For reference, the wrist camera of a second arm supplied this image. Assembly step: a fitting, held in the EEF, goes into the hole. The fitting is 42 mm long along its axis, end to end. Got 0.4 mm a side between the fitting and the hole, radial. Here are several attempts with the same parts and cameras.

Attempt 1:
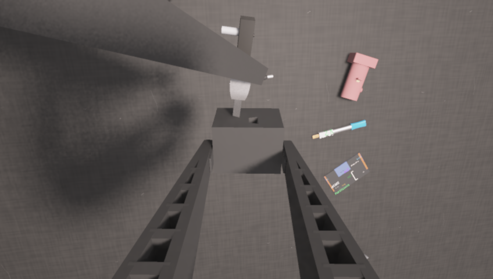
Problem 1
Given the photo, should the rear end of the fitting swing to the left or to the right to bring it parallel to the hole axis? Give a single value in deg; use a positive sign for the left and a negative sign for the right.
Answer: +7
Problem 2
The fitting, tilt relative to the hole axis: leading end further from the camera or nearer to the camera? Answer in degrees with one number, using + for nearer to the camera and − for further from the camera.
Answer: -7
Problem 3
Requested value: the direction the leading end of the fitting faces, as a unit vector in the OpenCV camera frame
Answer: [-0.13, 0.82, 0.56]

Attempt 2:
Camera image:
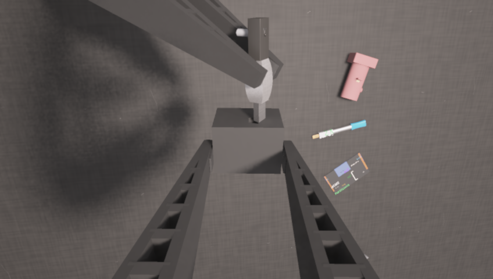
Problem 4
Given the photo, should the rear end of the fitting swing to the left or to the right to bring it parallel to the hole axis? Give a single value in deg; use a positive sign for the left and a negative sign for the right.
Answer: -2
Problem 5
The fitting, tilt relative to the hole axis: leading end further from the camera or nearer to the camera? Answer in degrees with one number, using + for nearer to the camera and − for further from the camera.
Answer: +1
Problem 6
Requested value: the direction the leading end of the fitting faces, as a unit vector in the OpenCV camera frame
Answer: [0.03, 0.89, 0.45]

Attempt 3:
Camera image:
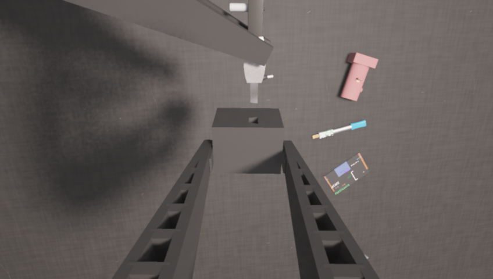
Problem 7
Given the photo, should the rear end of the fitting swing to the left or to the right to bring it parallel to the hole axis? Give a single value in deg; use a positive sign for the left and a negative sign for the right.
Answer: 0
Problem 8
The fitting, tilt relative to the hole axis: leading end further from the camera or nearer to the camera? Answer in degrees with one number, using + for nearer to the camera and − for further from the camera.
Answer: 0
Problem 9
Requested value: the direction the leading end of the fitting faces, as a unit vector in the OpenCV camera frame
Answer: [-0.01, 0.88, 0.47]

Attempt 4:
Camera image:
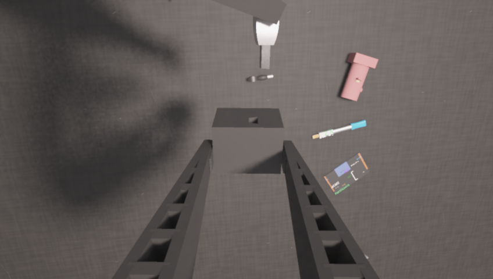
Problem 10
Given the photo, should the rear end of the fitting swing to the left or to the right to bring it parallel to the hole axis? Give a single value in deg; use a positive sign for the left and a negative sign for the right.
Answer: 0
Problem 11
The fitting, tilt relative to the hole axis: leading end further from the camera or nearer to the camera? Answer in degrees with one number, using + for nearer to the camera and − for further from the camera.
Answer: +8
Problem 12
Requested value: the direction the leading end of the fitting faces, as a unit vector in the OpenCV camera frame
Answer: [-0.01, 0.94, 0.35]

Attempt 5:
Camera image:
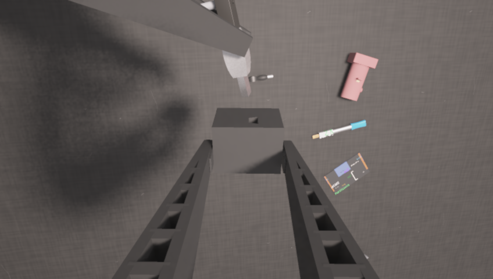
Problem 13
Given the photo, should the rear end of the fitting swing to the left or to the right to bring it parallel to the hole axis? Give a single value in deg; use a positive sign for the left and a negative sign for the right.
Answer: -13
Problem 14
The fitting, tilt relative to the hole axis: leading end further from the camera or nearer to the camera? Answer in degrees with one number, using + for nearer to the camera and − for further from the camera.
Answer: -1
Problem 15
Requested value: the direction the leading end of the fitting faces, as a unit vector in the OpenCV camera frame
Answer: [0.22, 0.86, 0.47]

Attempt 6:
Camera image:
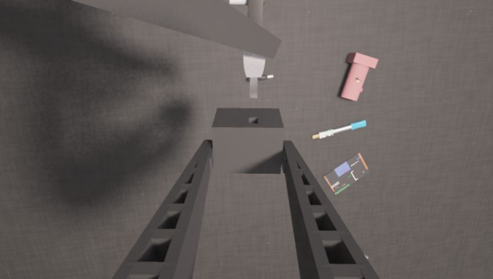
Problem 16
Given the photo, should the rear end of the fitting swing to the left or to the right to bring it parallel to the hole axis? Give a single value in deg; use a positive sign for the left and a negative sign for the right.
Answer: 0
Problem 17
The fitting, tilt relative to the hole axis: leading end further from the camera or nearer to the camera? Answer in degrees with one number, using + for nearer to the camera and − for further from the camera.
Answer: 0
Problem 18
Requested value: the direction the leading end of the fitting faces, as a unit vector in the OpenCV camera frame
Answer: [-0.01, 0.88, 0.47]

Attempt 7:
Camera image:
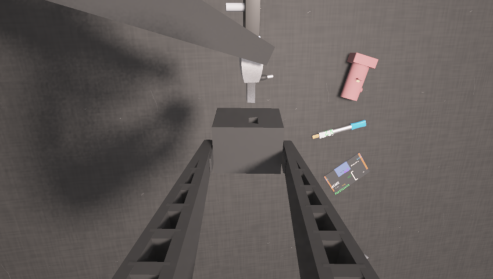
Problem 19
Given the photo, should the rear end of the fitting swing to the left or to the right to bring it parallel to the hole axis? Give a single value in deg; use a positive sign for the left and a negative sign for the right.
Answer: 0
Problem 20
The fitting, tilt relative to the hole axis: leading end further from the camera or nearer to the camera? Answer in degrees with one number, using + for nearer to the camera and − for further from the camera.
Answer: 0
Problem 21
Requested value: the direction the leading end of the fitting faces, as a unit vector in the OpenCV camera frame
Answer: [-0.01, 0.88, 0.47]
